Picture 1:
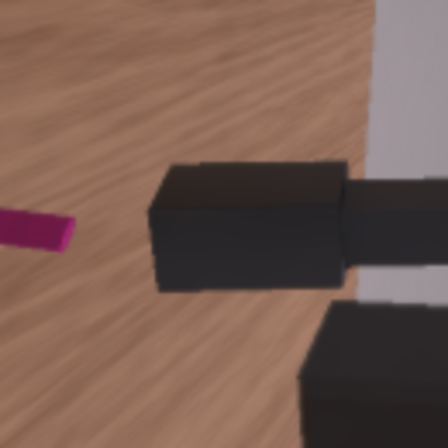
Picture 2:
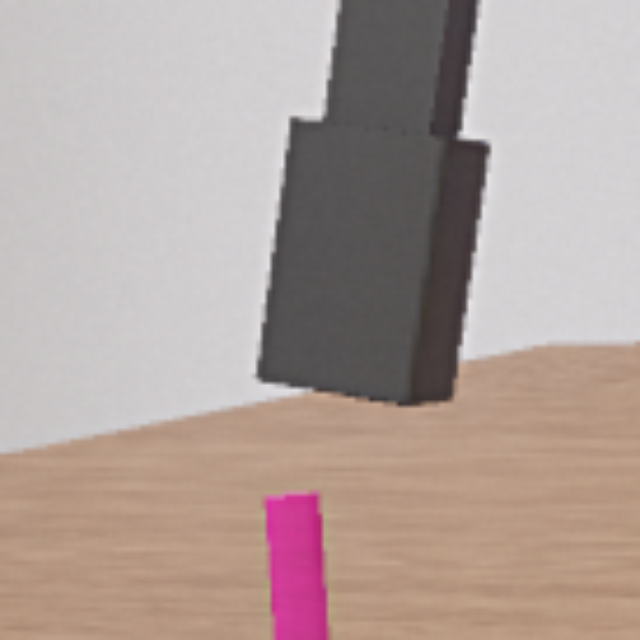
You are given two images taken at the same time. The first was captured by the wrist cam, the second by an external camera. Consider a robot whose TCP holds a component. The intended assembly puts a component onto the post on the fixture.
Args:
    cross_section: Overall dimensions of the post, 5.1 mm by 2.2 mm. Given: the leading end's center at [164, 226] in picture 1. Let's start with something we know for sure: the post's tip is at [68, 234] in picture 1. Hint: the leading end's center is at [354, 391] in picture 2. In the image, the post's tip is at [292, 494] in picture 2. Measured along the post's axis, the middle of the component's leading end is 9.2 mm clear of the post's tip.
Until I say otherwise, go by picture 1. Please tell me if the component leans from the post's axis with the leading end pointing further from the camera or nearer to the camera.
Nearer
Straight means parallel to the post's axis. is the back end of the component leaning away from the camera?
yes
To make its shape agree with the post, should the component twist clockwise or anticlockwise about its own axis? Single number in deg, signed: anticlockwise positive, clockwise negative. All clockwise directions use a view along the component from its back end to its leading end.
33
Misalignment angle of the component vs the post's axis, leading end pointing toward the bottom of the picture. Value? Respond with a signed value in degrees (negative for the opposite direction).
9
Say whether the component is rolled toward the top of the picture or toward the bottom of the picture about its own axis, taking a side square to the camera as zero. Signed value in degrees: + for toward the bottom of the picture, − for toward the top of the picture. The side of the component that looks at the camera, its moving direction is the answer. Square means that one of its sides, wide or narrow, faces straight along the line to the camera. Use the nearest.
26
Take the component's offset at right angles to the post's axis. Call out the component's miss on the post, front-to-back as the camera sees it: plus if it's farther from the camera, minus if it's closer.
+7 mm
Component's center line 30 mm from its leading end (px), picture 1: [400, 222]
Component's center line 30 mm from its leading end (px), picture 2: [403, 47]
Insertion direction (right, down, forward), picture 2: [0.08, 0.98, 0.18]
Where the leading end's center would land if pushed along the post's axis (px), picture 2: [360, 494]
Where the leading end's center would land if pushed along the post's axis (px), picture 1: [94, 218]
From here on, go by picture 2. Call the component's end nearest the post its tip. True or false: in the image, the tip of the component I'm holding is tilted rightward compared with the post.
False
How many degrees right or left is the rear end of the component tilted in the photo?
12° right.
